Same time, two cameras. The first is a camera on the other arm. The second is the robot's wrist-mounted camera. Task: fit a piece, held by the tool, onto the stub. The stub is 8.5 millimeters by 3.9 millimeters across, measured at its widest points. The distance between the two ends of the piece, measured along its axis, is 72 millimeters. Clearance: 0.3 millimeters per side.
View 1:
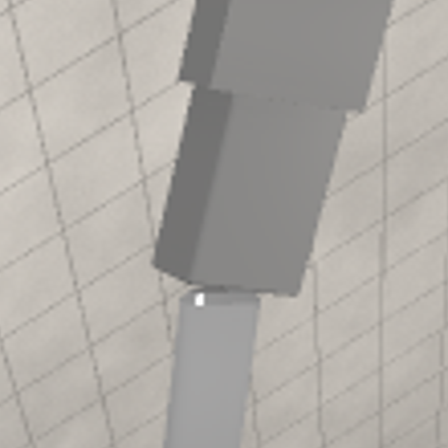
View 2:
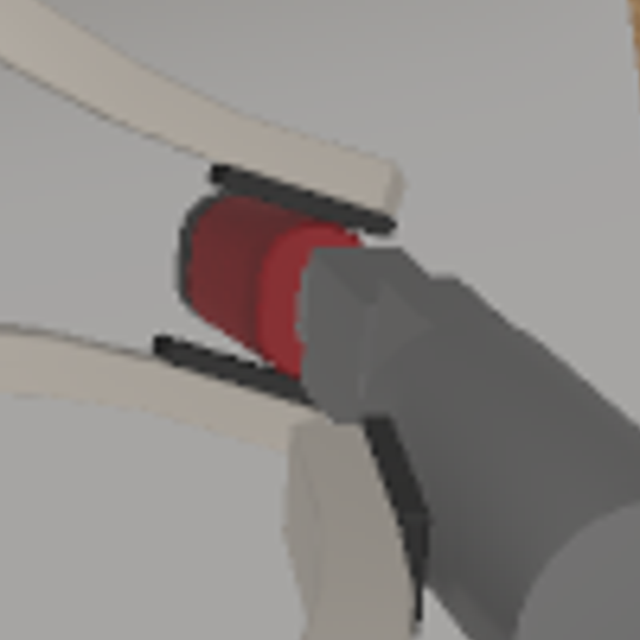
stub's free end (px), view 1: (221, 289)
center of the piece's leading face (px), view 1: (224, 281)
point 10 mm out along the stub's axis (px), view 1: (233, 192)
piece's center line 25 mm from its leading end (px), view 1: (288, 24)
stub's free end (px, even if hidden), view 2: (370, 328)
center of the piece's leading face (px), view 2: (351, 317)
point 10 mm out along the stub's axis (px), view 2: (394, 340)
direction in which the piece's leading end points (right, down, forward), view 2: [-0.11, -0.32, 0.94]
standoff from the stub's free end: 2 mm
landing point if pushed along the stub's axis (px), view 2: (347, 315)
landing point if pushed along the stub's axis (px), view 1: (222, 296)
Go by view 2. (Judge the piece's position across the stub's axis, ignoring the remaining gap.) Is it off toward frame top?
Yes
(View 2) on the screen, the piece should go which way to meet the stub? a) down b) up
a
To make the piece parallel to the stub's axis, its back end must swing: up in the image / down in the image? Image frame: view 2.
up
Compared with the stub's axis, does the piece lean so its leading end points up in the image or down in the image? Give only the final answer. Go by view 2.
up
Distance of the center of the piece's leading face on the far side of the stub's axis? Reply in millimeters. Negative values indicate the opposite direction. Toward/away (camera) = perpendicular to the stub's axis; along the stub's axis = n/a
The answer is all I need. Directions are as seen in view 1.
-2
